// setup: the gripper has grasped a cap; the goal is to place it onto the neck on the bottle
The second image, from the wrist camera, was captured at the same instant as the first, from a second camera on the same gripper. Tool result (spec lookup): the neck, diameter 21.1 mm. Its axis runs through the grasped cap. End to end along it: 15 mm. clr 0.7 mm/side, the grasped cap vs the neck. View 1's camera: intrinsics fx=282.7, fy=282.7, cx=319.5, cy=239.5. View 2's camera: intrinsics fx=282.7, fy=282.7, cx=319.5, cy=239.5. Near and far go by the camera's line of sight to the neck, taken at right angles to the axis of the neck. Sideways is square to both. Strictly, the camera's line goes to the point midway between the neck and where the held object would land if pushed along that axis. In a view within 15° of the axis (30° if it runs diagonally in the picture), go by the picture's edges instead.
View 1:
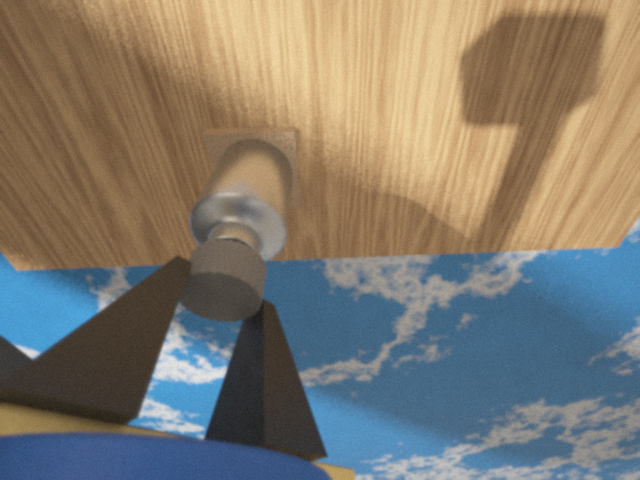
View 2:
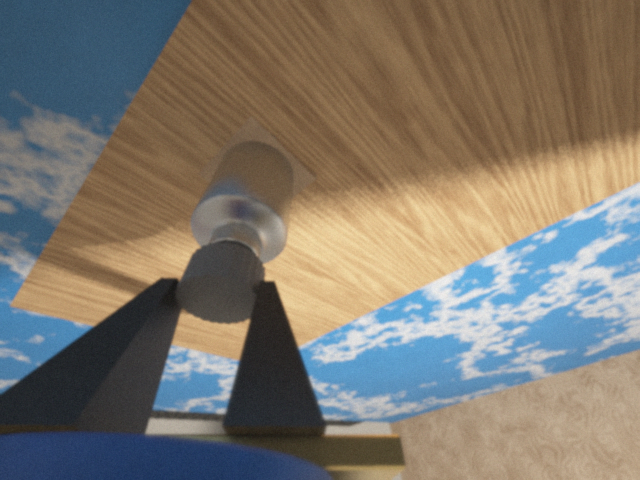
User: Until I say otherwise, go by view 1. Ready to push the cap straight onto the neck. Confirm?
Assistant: Yes. It's lined up and straight, so guide it straight on.
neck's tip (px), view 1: (231, 256)
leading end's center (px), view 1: (229, 266)
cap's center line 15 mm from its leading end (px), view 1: (219, 299)
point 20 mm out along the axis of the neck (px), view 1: (218, 298)
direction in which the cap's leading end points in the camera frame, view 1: [-0.01, -0.67, 0.74]
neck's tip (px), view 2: (232, 258)
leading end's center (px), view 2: (228, 269)
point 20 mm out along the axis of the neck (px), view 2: (219, 299)
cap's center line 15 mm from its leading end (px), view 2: (218, 301)
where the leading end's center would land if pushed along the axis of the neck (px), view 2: (231, 259)
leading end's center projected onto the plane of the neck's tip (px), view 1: (232, 256)
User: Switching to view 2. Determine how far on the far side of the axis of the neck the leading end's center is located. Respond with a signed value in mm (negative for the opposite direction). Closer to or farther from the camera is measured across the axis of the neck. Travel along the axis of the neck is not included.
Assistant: 0.4
